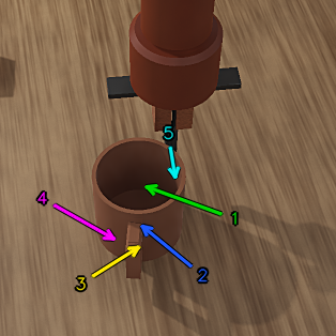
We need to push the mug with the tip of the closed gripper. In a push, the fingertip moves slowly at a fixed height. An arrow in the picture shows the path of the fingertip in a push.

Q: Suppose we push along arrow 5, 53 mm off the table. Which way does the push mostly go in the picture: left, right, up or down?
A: down

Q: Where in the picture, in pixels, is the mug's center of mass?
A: [138, 210]

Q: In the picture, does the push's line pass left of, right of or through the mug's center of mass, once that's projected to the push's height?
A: Right of it

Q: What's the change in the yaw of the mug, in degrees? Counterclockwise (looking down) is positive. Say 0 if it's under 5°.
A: -16
